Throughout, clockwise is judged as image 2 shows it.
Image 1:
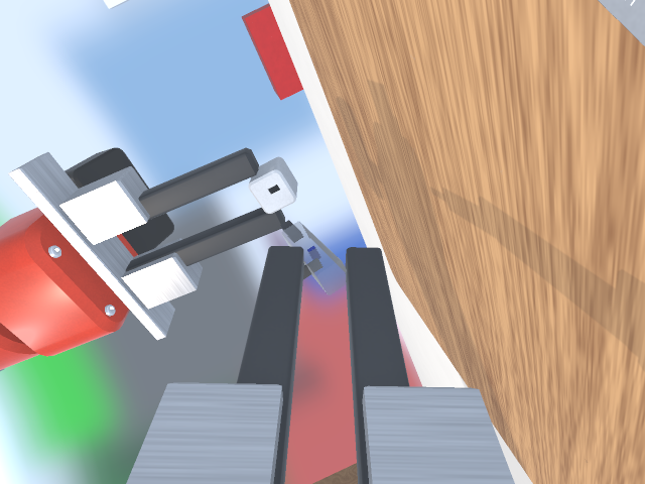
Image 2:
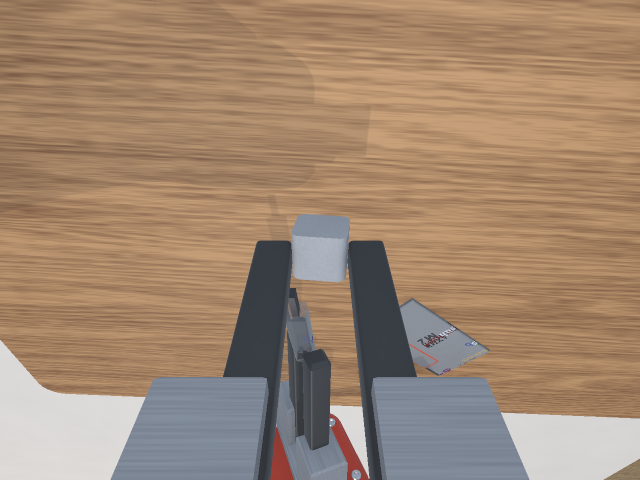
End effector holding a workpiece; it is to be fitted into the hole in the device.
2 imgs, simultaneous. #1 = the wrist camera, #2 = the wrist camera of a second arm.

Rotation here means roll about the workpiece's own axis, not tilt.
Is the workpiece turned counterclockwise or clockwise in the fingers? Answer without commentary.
Clockwise
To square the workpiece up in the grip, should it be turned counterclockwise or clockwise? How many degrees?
Counterclockwise, 28°
